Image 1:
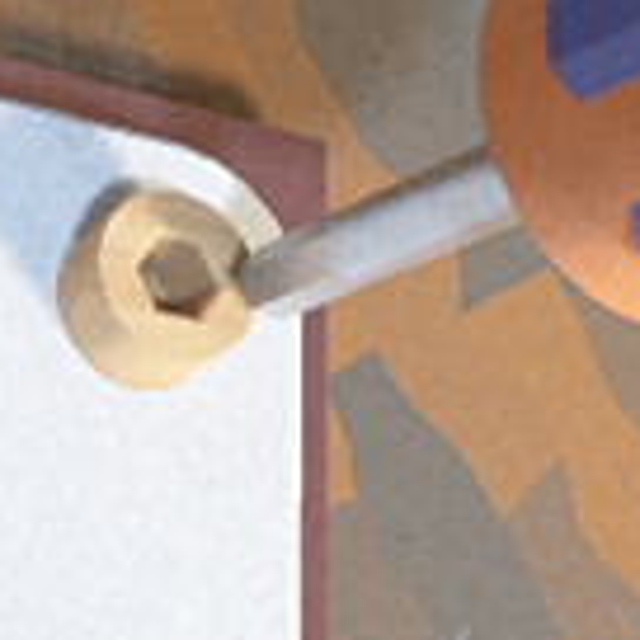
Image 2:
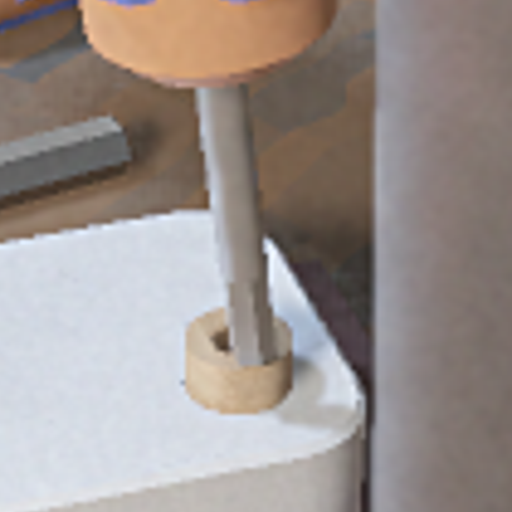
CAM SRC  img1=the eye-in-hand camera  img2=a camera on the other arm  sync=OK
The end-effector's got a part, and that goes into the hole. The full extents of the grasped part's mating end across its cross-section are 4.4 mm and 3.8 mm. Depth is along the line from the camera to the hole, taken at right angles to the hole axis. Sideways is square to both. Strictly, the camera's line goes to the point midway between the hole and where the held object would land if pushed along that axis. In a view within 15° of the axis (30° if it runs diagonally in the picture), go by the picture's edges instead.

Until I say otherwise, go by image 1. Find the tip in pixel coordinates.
(266, 285)
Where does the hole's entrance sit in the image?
(179, 274)
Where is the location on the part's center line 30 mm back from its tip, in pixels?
(572, 150)
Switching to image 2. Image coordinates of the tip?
(254, 354)
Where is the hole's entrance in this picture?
(239, 337)
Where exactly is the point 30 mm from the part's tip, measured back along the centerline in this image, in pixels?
(220, 81)
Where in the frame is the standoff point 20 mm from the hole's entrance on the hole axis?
(242, 157)
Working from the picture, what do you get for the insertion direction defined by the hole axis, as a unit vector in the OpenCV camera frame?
[-0.04, 0.66, 0.75]
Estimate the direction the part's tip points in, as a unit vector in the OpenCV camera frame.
[0.07, 0.63, 0.77]
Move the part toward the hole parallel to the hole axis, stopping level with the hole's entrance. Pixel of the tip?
(254, 367)
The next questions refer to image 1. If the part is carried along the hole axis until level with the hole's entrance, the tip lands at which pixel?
(254, 293)
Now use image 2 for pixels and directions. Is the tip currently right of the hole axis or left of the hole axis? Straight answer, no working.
right
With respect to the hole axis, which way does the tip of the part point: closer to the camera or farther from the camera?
farther
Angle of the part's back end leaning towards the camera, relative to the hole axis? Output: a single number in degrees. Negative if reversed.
2
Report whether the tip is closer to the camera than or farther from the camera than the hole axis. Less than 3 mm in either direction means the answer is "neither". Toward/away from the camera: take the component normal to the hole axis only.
closer
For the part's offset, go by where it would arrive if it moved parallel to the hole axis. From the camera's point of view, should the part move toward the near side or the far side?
Toward the far side.
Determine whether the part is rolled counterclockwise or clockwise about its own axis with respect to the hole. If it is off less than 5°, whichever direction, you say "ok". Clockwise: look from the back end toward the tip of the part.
ok
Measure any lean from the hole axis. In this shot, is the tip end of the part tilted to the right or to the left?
It's tilted to the right.
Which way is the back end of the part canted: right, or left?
It's canted left.
